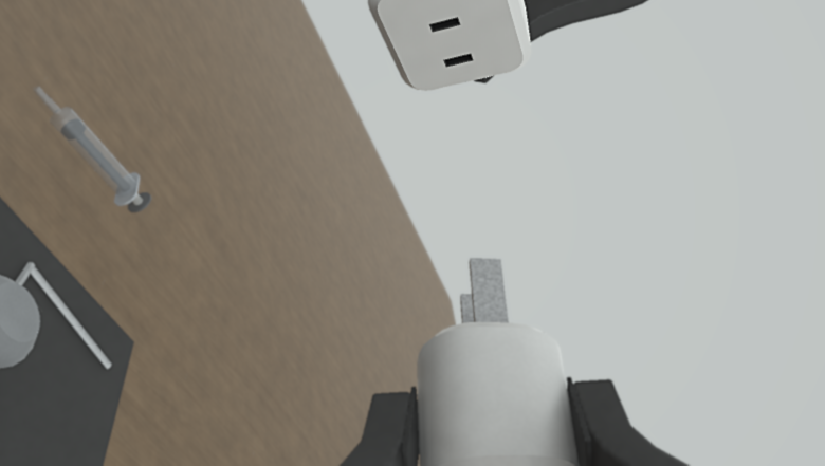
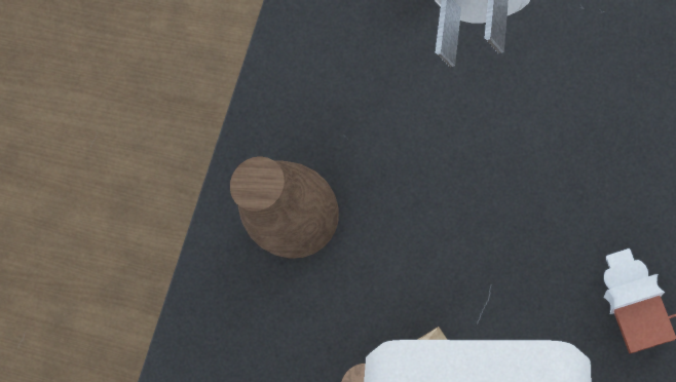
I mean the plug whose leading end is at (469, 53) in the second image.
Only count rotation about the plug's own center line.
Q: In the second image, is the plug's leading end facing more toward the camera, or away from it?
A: Toward

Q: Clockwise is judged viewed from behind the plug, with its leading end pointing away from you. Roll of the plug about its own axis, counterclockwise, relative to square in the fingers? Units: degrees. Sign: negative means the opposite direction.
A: -12
